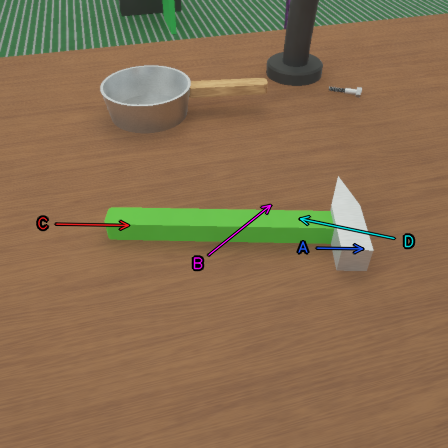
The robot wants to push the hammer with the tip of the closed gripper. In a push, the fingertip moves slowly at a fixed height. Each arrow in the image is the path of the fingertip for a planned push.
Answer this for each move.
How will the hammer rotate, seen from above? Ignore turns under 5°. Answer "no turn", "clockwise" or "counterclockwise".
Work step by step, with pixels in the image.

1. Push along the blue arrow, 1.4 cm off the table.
Center of mass: (330, 227)
Path: (317, 248) to (362, 248)
Looking along the push, its line passes 2.9 cm right of the center of mass.
Pushing on the right turns it counterclockwise.
Answer: counterclockwise
